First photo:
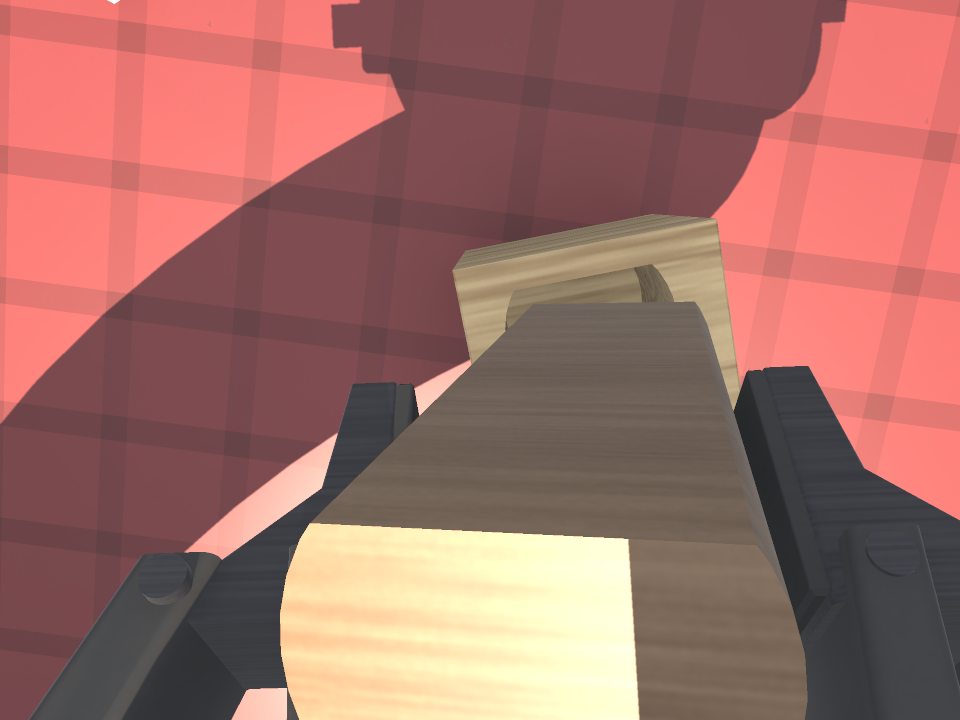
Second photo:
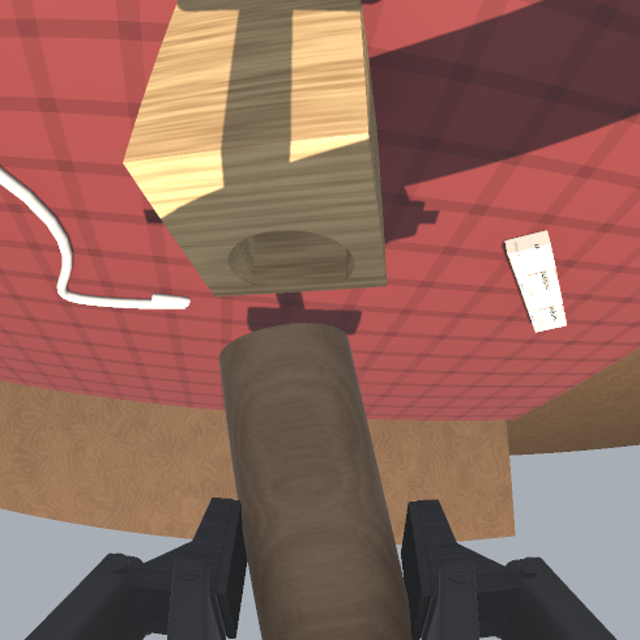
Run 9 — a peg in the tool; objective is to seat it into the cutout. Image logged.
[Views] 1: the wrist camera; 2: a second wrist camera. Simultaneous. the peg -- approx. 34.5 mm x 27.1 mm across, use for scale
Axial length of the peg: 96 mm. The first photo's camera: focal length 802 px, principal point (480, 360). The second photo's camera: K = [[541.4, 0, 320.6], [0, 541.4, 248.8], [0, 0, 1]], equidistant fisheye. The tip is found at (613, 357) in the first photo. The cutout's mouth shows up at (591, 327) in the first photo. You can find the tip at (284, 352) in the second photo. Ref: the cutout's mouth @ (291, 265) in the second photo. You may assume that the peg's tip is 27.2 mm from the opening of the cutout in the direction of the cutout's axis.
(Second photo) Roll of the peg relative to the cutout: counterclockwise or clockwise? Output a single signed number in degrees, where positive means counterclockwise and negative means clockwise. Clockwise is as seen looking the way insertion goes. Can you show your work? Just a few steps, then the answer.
Across its tip, its midline runs from (220, 362) to (348, 341)
Matched to the cutout, that would run from (222, 366) to (347, 337)
So it's rolled about 9° clockwise
So: -9

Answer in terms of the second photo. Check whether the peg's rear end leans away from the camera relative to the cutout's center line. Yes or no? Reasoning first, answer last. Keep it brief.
If it were straight, the peg would be seen about 70° from end-on
It's seen about 68° from end-on
Its rear end leans 70 - 68 = 2° towards the camera, so its tip points away from the camera
So: No

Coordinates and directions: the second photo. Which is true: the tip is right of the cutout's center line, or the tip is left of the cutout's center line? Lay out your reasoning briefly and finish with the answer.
Tip at (284, 352), cutout at (291, 265)
Gap along the axis ≈ 27.2 mm
Pushed straight in, it lands at (288, 262)
Its miss has a component of 3.1 px left
Scale that way ≈ 3.48 px/mm
Offset = 3.1 / 3.48 = 0.9 mm
So: Left

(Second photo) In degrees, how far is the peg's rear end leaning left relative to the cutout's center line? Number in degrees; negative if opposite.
-11

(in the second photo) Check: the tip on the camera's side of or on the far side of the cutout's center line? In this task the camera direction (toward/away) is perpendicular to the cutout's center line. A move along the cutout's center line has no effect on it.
Camera's side

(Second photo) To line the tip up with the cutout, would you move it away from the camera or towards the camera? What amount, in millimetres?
Away, 1.2 mm
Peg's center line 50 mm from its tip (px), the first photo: (588, 446)
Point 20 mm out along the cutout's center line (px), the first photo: (603, 343)
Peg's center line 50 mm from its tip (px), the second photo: (319, 542)
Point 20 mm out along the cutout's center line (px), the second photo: (288, 329)
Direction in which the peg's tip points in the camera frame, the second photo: [-0.19, -0.83, 0.53]
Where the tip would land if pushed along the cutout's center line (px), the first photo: (594, 333)

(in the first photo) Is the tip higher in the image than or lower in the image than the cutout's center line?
Lower

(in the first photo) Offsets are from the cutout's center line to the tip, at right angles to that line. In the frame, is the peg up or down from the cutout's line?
It's down from the line in the frame.
